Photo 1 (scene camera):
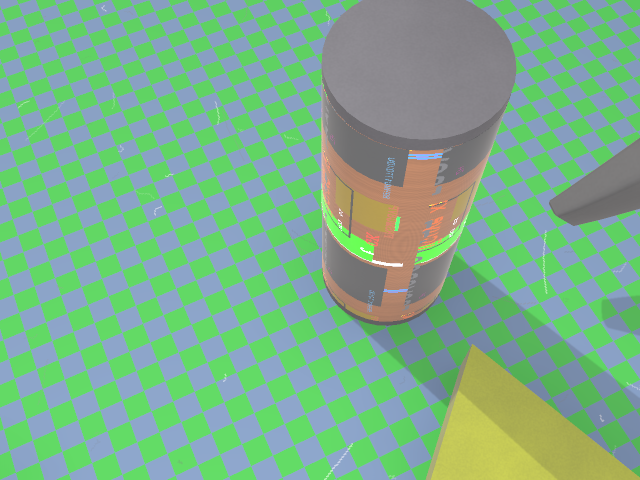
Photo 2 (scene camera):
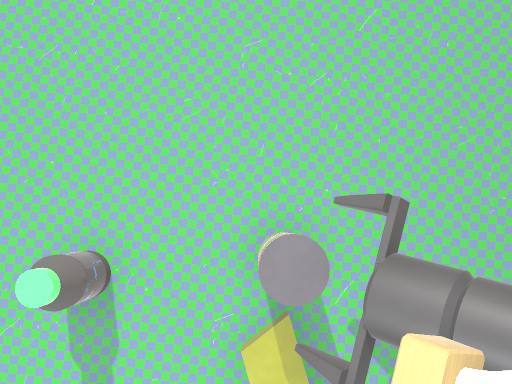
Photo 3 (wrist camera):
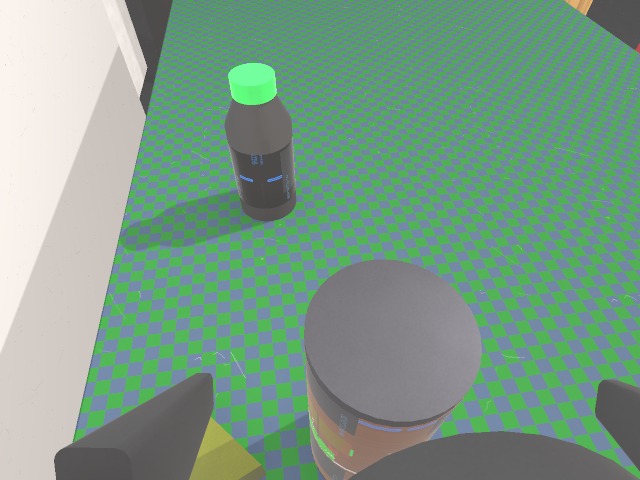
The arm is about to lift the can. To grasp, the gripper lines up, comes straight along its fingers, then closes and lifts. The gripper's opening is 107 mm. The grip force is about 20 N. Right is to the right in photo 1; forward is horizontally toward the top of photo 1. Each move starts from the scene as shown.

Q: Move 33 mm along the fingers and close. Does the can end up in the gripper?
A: Yes.

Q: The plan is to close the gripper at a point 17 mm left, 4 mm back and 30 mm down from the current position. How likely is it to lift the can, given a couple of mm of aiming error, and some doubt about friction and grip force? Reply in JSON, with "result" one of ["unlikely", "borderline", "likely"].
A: {"result": "likely"}
